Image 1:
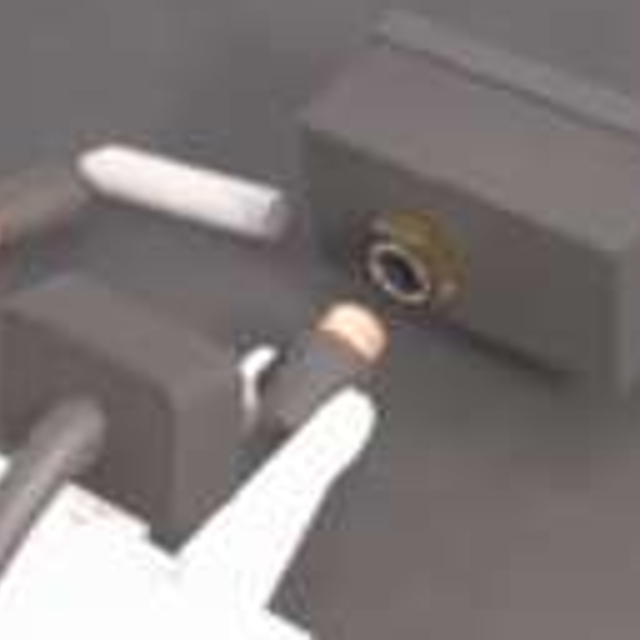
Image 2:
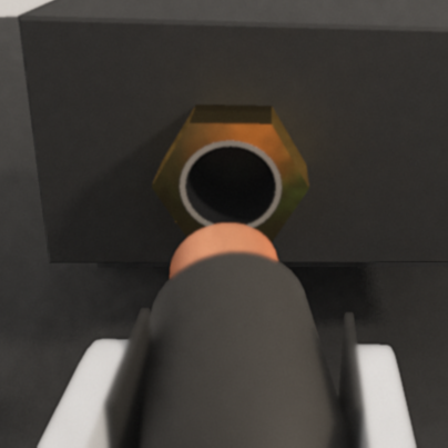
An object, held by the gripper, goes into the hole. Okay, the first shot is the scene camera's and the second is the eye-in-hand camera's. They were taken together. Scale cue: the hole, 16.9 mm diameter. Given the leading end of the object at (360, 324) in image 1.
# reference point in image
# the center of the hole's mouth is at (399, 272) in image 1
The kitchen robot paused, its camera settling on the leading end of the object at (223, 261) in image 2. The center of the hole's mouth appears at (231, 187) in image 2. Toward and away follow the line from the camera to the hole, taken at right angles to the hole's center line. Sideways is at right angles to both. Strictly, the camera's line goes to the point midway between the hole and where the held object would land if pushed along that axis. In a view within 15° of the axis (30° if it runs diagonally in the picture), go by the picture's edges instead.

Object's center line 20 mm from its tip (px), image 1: (326, 373)
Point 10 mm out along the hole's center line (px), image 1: (378, 294)
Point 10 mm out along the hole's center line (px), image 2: (227, 213)
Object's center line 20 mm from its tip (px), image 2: (234, 349)
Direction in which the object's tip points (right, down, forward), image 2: [-0.20, -0.33, 0.92]
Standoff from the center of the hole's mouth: 19.2 mm
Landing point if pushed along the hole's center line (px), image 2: (231, 203)
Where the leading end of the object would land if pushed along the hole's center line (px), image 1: (400, 281)
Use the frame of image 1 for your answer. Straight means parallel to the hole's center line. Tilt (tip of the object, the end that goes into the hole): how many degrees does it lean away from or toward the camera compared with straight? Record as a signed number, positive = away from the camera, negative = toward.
5°
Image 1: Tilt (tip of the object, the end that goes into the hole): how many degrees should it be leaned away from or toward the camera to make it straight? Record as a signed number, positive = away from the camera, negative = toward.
-5°
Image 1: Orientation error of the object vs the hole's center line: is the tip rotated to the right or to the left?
Left
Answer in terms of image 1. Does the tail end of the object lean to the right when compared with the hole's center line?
Yes
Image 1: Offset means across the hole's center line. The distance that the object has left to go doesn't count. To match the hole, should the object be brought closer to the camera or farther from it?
Closer
